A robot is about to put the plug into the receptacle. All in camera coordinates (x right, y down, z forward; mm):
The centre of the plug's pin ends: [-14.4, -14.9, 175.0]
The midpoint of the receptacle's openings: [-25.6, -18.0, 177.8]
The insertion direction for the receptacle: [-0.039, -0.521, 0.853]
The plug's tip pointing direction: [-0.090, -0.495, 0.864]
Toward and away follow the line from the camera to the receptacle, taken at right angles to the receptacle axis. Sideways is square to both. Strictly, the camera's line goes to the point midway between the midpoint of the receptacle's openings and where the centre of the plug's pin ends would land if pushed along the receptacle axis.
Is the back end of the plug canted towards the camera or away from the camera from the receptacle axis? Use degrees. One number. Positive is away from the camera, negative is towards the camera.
-2
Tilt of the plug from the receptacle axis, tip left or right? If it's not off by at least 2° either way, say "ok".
Left
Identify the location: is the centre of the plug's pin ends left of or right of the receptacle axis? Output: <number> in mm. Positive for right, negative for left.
11.2
